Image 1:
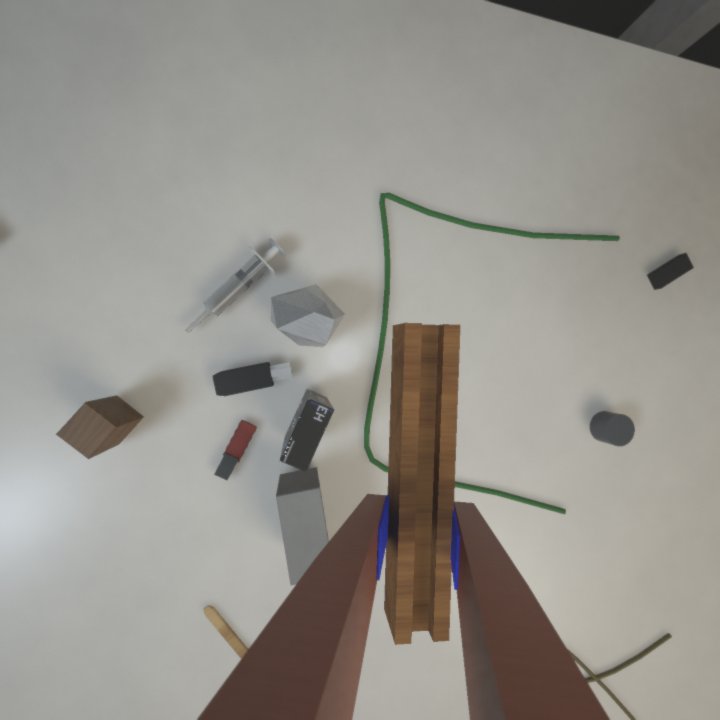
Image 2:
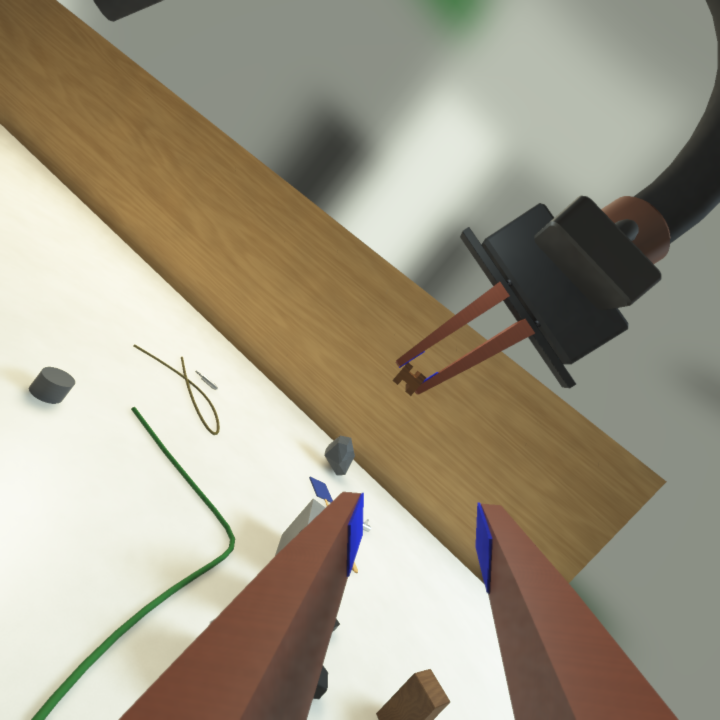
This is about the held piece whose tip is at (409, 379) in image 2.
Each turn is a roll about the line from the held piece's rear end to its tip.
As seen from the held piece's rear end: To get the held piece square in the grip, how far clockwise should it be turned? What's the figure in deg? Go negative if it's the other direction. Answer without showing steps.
-17
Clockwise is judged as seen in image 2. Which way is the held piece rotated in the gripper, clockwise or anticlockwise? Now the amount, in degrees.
17° anticlockwise
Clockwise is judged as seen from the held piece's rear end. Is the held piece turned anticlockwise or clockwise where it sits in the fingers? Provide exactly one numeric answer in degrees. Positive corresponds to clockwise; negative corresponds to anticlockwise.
17
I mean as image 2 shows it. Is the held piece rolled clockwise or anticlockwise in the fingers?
anticlockwise
